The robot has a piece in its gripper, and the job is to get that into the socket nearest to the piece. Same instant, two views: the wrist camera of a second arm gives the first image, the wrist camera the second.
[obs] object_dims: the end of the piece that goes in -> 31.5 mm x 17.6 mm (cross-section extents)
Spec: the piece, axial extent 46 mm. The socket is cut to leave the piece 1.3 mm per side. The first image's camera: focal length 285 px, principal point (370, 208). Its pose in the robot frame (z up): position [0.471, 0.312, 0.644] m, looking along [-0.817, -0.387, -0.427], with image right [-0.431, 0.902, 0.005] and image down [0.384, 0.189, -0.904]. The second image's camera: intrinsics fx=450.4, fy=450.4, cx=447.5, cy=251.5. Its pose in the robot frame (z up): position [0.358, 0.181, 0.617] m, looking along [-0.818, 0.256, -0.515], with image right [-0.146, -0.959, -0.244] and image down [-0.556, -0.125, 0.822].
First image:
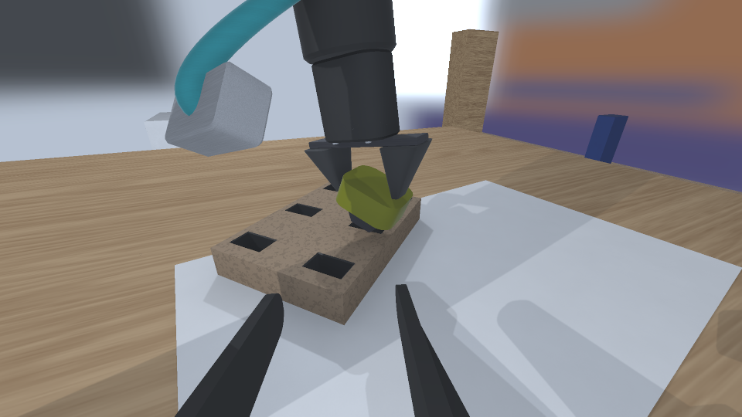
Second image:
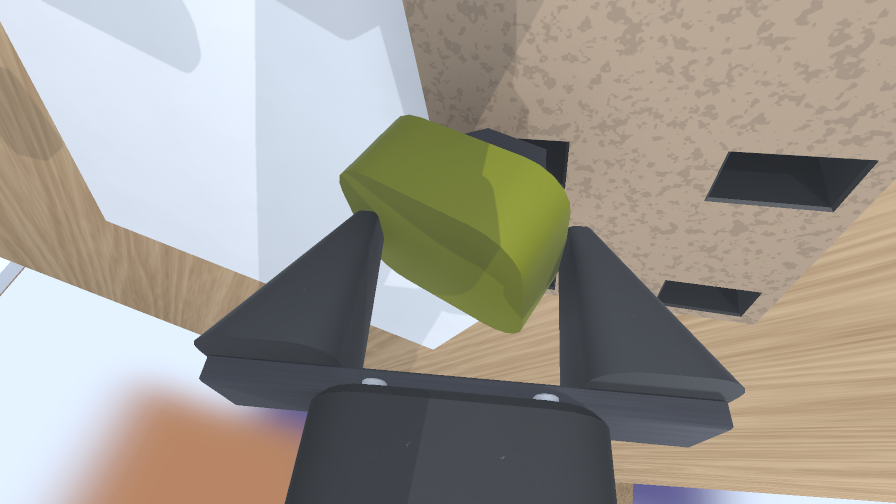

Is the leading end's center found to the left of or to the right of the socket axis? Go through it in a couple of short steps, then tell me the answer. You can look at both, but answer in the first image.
Leading end at (362, 224), socket at (369, 224)
Gap along the axis ≈ 4.8 mm
Pushed straight in, it lands at (362, 228)
Its miss has a component of 6.3 px left
Scale that way ≈ 1.01 px/mm
Offset = 6.3 / 1.01 = 6.2 mm
Final answer: Left
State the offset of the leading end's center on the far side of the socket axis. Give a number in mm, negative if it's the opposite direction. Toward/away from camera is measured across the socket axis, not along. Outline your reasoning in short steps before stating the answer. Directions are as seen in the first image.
The first image: leading end at (362, 224), socket at (369, 224)
The second image: leading end at (516, 151), socket at (513, 162)
Let g be the gap along the axis, d the offset away from the first image's camera, and s the offset to the right in the first image
s ≈ -6.2 mm
In the first image it looks 0.4 mm out along the axis: 0.88 g + 0.48 d + 0.01 s = 0.4
In the second image it looks 0.2 mm across the axis (right is positive): 0.61 d - 0.79 s = 0.2
Solving: g = 4.7 mm, d = -7.7 mm
Final answer: -7.7
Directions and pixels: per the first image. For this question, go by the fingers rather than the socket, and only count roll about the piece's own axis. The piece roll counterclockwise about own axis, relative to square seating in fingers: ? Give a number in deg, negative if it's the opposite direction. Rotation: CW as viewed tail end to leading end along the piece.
8
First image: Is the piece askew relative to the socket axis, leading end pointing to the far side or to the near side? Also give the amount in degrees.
Far side, 10°
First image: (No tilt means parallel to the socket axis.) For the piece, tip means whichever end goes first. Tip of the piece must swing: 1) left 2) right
2
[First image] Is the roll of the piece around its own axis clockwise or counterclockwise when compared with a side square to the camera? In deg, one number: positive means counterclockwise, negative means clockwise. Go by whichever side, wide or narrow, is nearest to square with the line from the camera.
-16
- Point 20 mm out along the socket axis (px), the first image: (369, 206)
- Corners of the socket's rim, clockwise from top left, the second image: (461, 137), (566, 143), (562, 186), (468, 178)
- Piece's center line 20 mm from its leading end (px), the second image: (482, 194)
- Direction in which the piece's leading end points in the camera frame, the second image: [0.57, -0.72, 0.39]
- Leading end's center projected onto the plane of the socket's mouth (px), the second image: (518, 141)
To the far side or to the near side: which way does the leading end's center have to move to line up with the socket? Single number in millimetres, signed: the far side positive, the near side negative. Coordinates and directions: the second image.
10.0
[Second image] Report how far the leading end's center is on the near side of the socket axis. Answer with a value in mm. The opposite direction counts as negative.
10.0
